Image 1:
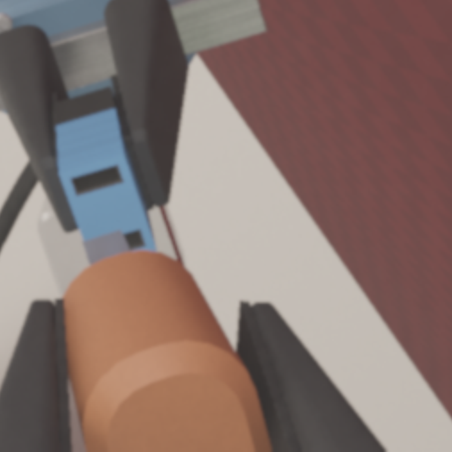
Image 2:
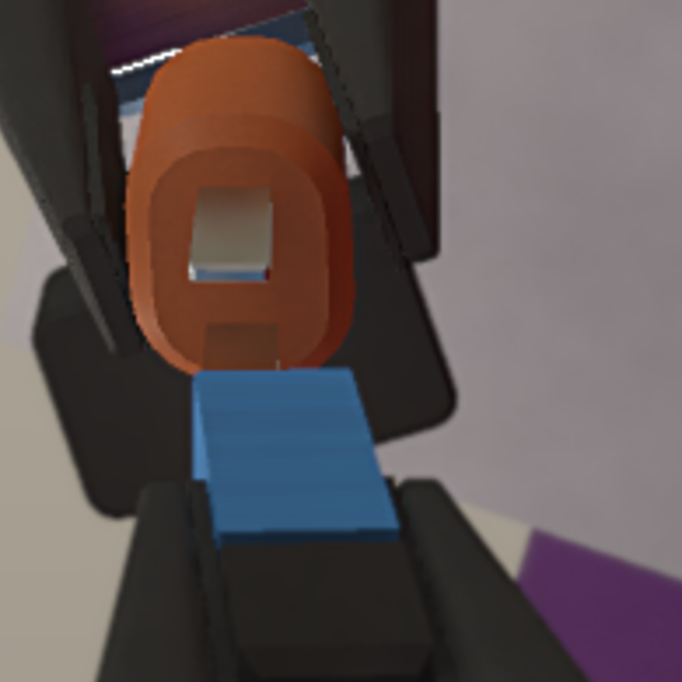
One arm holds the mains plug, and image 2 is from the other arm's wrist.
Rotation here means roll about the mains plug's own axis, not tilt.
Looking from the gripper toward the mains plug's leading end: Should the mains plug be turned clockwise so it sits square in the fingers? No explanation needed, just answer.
Yes
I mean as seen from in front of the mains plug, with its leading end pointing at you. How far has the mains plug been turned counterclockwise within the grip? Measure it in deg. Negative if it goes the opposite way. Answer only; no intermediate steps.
-16
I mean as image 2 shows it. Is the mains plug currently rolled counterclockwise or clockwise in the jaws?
Clockwise
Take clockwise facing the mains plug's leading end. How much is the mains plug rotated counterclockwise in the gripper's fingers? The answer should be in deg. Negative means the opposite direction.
-16
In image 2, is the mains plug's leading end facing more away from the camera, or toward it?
Toward
